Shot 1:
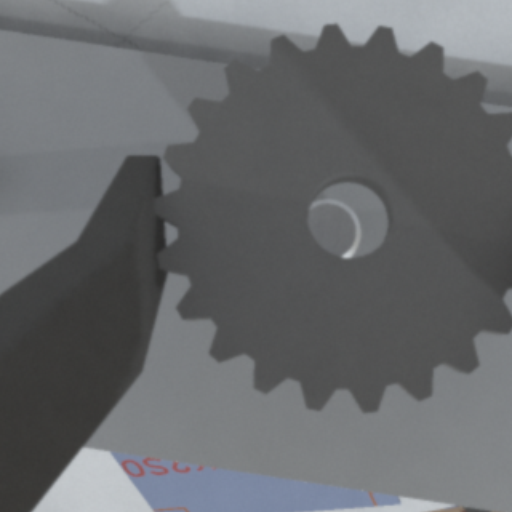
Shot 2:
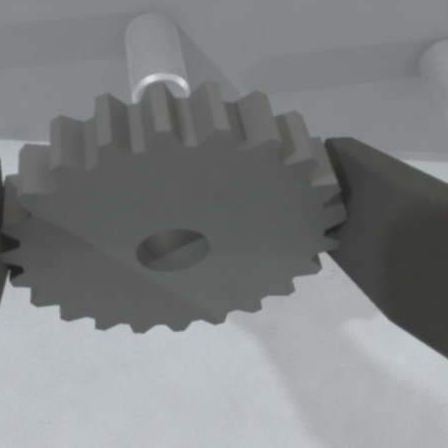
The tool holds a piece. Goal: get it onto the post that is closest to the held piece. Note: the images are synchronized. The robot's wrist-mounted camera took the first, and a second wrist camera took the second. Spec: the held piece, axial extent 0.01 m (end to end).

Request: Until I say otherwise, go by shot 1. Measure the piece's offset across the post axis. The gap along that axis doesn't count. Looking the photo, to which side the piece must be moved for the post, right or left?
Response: Left

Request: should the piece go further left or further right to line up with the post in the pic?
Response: further left

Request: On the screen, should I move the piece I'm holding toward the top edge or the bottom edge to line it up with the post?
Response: top

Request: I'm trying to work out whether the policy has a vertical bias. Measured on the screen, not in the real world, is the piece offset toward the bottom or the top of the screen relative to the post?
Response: Bottom
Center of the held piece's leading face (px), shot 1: (347, 222)
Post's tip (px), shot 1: (327, 231)
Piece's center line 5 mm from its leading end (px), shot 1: (348, 218)
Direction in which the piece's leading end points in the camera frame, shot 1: [-0.01, 0.10, 1.00]
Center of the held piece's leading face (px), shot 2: (166, 204)
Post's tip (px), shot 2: (161, 98)
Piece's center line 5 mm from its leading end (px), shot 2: (169, 227)
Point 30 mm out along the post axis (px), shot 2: (180, 214)
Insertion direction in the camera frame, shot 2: [-0.08, -0.75, 0.66]
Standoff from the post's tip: 28.9 mm
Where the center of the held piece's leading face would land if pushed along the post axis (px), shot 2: (149, 93)
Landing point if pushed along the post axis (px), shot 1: (341, 240)

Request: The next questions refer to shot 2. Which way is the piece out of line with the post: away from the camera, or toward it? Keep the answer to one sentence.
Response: It is out of line toward the camera.

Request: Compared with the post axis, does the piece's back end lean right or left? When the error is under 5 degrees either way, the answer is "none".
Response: none
